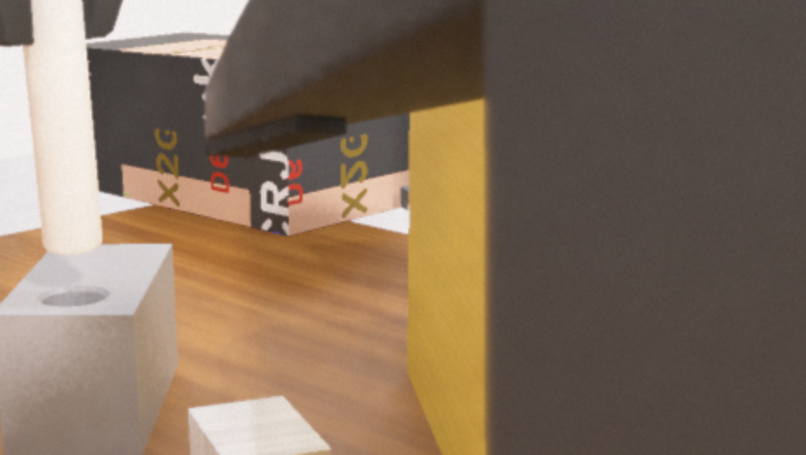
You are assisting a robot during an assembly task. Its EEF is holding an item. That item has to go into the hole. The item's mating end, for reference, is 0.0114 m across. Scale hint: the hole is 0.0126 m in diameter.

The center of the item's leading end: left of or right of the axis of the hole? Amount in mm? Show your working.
Leading end at (73, 246), hole at (73, 295)
Gap along the axis ≈ 11.0 mm
Pushed straight in, it lands at (77, 301)
Its miss has a component of 3.4 px right
Scale that way ≈ 5.14 px/mm
Offset = 3.4 / 5.14 = 0.7 mm
=> 0.7 mm right

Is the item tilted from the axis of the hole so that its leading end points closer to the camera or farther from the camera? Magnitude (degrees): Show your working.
If it were straight, the item would be seen about 76° from end-on
It's seen about 73° from end-on
Its top leans 76 - 73 = 3° closer to the camera, so its leading end points farther from the camera
=> 3° farther

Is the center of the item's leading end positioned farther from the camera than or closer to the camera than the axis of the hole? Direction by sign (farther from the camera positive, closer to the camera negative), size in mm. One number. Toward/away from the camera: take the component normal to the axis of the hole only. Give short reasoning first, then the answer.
Leading end at (73, 246), hole at (73, 295)
Gap along the axis ≈ 11.0 mm
Pushed straight in, it lands at (77, 301)
Its miss has a component of 5.8 px closer to the camera
Scale that way ≈ 1.46 px/mm
Offset = 5.8 / 1.46 = 4.0 mm
=> -4.0

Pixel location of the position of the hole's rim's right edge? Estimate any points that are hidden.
(105, 293)

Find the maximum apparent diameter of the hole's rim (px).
64

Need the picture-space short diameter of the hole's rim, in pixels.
18

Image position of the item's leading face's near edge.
(73, 254)

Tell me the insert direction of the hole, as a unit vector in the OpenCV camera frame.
[0.04, 0.95, 0.30]

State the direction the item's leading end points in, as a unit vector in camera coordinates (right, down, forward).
[0.05, 0.94, 0.34]

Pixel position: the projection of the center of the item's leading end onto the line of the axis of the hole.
(69, 241)
